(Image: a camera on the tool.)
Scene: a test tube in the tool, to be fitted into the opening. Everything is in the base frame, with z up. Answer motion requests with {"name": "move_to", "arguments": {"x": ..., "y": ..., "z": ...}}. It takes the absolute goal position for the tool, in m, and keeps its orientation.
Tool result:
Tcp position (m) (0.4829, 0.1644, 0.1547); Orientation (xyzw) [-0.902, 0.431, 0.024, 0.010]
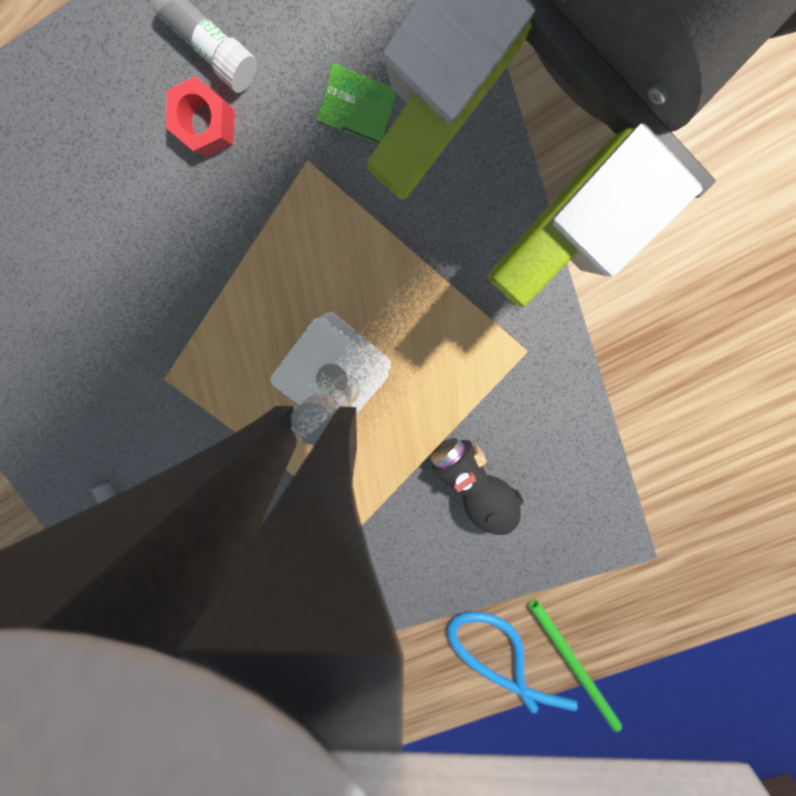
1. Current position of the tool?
(0.4829, 0.1644, 0.1547)

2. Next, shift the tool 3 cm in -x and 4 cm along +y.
{"name": "move_to", "arguments": {"x": 0.4529, "y": 0.2044, "z": 0.1547}}
